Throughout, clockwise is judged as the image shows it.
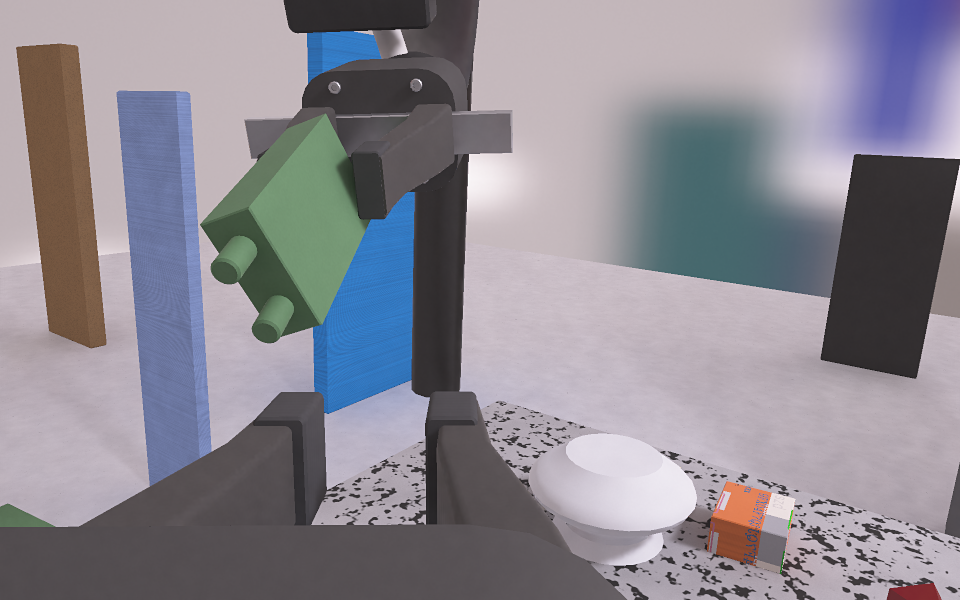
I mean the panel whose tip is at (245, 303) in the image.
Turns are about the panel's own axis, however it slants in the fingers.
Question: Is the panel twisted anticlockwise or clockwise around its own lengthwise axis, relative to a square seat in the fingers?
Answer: anticlockwise
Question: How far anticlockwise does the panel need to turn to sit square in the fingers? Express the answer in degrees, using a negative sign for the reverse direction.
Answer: -18.6
